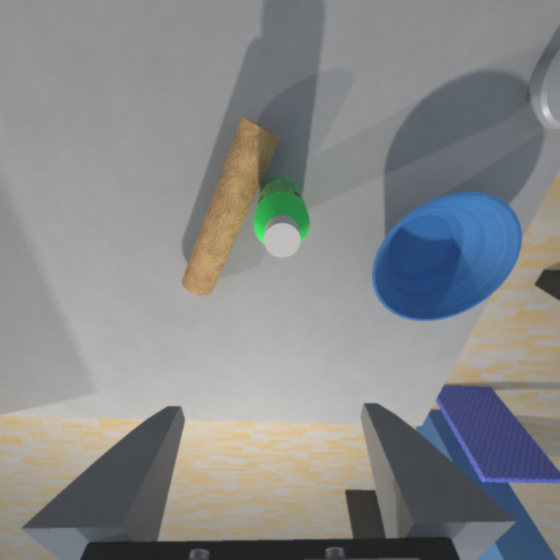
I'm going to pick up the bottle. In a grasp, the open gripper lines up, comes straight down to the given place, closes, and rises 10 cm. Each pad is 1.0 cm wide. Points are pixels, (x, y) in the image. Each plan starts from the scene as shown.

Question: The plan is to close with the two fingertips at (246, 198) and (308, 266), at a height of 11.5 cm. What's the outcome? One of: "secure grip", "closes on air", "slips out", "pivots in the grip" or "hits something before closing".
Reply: secure grip

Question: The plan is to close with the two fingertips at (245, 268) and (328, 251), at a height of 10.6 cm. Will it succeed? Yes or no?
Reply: No

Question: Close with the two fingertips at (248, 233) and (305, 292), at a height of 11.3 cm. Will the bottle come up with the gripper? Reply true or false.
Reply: false

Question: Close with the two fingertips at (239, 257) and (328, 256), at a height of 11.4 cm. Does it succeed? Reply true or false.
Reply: false

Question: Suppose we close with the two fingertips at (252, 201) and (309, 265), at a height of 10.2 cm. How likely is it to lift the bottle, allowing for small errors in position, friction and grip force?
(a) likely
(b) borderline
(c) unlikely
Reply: a

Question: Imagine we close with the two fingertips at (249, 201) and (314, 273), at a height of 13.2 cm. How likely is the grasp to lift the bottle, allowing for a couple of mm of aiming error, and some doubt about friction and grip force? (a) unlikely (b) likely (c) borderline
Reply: c
